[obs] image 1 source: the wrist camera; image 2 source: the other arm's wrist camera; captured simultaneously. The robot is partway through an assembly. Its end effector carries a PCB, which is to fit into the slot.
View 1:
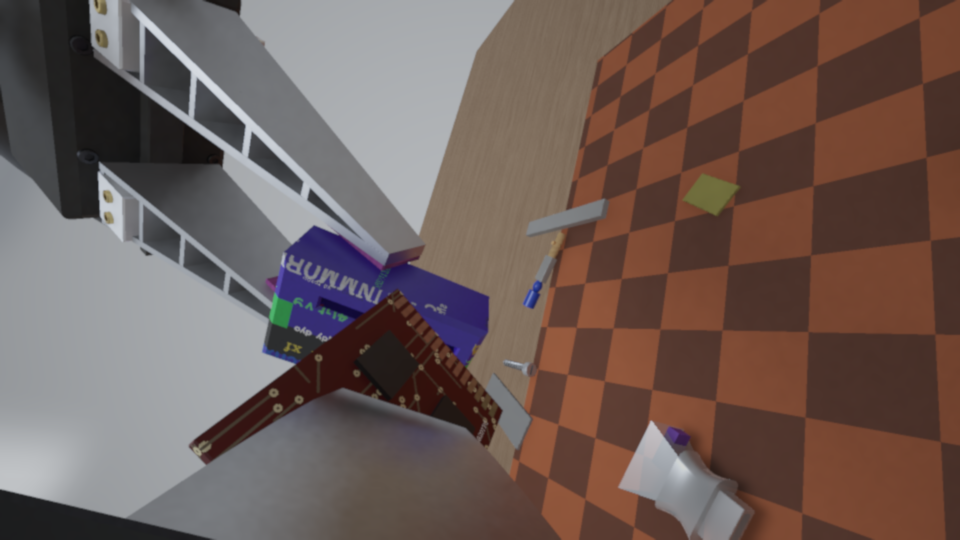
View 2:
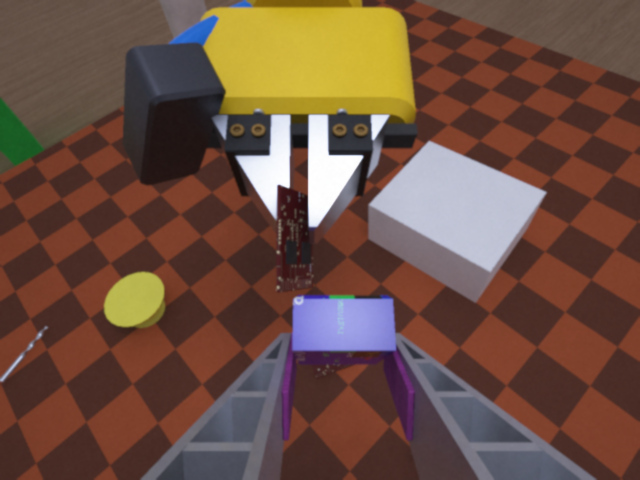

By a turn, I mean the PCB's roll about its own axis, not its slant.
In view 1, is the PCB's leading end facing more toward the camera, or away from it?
Away

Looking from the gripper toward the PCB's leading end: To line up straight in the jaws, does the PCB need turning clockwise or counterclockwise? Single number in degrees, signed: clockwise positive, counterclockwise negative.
-21
